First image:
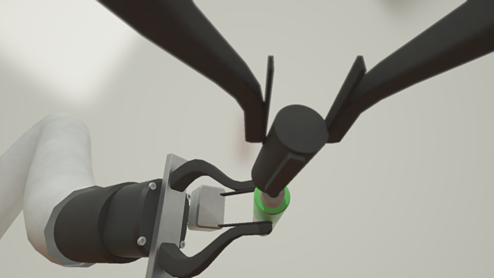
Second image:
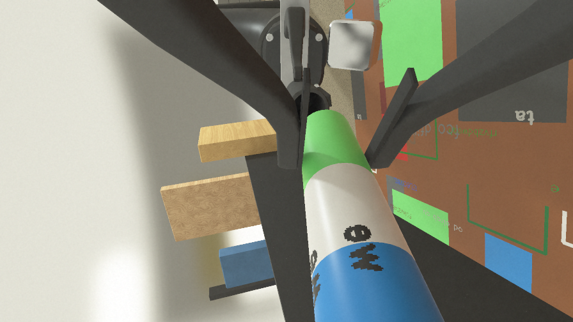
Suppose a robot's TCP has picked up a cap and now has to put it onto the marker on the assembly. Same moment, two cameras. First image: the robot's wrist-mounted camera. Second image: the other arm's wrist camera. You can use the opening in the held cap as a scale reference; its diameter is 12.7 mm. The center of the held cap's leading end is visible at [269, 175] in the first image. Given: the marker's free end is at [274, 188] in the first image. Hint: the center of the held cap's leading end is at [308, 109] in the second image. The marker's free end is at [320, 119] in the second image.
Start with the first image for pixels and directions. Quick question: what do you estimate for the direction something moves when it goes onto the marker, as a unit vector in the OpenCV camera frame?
[0.01, 0.45, 0.89]

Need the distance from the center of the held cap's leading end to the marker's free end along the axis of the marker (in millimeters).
4 mm

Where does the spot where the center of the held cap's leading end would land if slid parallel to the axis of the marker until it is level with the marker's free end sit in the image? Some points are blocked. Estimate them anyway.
[268, 178]

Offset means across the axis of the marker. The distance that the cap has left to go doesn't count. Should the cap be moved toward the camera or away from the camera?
toward the camera

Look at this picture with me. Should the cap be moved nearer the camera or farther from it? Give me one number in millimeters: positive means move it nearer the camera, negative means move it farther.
+3 mm

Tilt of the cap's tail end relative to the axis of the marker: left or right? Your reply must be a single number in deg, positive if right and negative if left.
9

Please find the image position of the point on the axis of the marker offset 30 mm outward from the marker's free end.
[282, 161]

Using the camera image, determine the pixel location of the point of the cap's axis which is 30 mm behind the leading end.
[292, 141]

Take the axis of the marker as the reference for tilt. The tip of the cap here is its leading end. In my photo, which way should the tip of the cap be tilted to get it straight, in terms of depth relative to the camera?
Away from the camera

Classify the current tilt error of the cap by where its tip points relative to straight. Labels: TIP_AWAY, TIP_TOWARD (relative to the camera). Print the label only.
TIP_TOWARD

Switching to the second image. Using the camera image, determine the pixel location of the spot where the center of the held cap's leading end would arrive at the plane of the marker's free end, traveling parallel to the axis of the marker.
[309, 113]

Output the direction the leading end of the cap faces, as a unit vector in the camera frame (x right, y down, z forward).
[0.04, 0.36, -0.93]

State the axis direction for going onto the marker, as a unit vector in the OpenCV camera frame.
[0.00, 0.51, -0.86]

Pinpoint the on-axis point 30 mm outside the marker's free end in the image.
[313, 94]

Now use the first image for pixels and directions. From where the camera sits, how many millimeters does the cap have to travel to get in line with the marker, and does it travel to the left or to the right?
3 mm, to the right

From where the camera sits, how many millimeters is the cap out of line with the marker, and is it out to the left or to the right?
3 mm, to the left

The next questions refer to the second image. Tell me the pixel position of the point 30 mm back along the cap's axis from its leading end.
[301, 97]

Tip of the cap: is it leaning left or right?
Right.

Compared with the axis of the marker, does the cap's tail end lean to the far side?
Yes

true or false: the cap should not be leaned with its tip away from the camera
false
